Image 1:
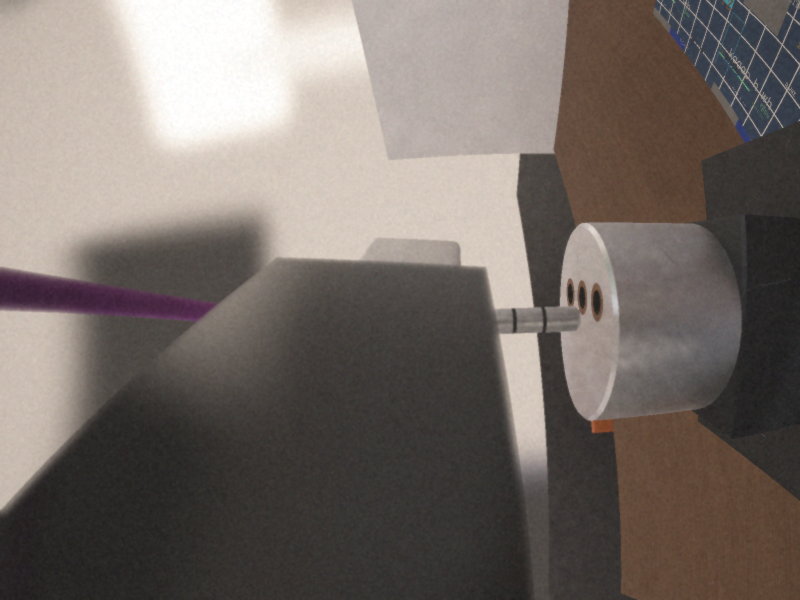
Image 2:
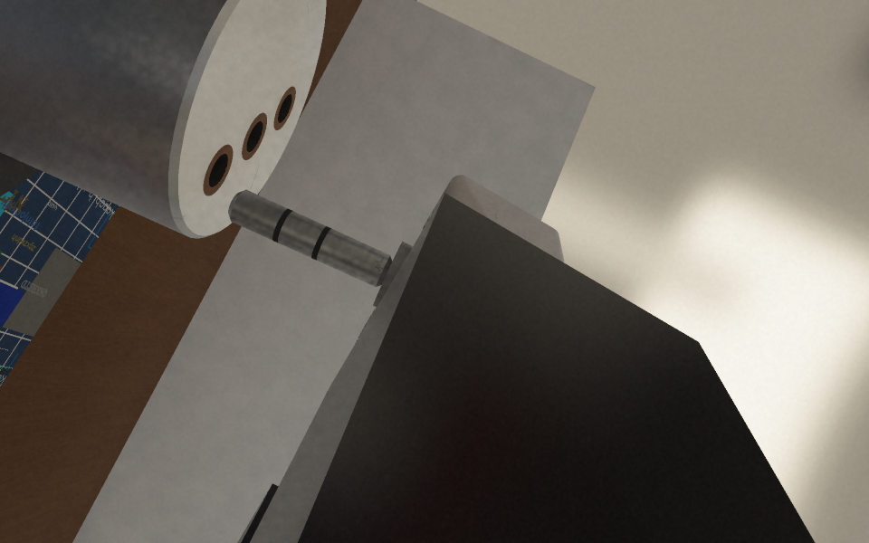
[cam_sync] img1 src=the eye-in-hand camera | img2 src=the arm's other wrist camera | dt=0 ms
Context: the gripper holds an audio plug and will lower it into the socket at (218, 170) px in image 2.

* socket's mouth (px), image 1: (596, 302)
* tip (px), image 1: (578, 318)
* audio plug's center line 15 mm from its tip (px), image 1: (521, 320)
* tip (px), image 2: (234, 203)
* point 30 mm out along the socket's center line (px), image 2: (360, 235)
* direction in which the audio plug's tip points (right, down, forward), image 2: [-0.91, -0.42, -0.05]
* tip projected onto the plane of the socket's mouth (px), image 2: (191, 184)
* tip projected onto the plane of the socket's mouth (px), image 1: (608, 317)
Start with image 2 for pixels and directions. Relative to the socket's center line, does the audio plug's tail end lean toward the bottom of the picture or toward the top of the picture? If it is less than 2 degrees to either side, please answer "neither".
neither
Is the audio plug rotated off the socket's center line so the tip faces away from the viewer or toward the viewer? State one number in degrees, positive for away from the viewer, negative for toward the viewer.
0
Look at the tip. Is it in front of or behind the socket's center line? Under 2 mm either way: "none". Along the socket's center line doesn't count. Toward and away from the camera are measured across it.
in front
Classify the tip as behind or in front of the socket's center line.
in front
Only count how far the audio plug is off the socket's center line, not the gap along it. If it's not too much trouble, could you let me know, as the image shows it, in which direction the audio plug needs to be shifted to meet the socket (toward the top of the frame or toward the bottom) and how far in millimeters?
Toward the top of the frame, 4.4 mm
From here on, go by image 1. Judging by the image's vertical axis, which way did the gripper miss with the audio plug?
Down
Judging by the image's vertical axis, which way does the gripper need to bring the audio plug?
Up
